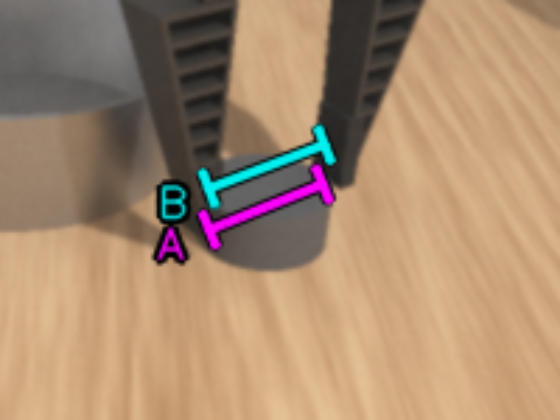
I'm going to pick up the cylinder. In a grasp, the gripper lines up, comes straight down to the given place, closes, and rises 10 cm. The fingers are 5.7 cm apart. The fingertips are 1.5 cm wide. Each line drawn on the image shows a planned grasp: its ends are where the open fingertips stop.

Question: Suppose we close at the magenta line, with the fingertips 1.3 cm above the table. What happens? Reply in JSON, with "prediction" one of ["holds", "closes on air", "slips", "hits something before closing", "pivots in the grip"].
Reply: {"prediction": "holds"}
